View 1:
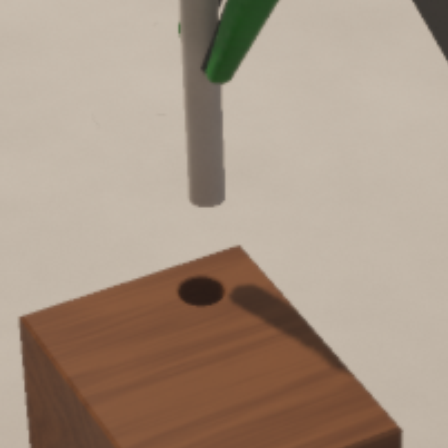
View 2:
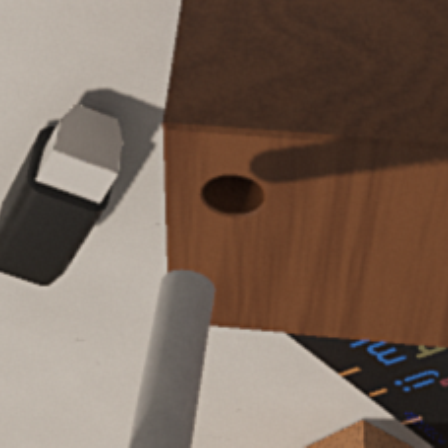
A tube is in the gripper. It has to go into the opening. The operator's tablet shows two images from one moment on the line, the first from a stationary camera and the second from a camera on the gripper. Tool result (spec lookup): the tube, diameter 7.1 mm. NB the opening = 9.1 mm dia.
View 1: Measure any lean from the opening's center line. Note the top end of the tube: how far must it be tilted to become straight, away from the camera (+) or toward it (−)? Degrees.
-3°
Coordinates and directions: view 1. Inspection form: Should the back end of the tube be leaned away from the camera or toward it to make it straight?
The back end should be leaned 3° toward the camera.
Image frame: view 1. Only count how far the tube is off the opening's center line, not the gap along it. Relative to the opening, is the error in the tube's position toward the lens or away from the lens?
Away from the lens
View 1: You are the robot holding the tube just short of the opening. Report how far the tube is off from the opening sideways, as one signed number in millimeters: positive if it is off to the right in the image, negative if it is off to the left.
+1.5 mm
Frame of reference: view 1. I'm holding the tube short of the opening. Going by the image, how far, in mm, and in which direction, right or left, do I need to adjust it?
1.5 mm, left
